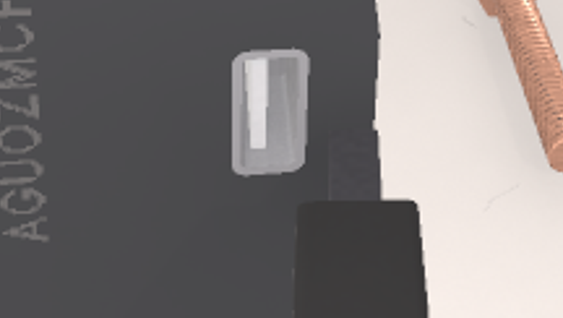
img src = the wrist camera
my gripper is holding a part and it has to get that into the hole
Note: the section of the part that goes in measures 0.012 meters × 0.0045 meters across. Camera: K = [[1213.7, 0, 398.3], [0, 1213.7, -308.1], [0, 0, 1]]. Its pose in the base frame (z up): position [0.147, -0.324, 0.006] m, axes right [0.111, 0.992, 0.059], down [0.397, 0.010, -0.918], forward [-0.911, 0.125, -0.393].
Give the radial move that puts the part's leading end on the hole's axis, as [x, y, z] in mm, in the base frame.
[0.4, -7.6, 6.9]
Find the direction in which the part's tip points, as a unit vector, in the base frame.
[-1.00, 0.06, -0.06]
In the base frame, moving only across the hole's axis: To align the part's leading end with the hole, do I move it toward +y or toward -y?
-y
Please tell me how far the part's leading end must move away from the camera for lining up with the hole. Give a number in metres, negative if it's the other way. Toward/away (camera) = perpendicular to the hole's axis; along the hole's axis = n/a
-0.0079
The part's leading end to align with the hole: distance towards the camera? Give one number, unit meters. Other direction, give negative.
0.0079
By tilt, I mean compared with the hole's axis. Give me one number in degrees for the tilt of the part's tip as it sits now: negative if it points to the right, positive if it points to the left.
-6°
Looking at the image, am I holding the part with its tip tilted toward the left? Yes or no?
No
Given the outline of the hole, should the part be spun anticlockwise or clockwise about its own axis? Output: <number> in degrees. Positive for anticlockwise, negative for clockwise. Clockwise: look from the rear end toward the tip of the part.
-1
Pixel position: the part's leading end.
(352, 180)
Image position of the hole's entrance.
(269, 113)
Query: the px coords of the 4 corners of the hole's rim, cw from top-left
(242, 59), (299, 56), (295, 164), (241, 168)
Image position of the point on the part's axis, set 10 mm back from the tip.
(355, 265)
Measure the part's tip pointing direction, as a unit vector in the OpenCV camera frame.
[-0.06, -0.34, 0.94]
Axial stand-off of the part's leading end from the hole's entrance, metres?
0.0019 m
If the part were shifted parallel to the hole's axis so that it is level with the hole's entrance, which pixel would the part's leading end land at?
(350, 165)
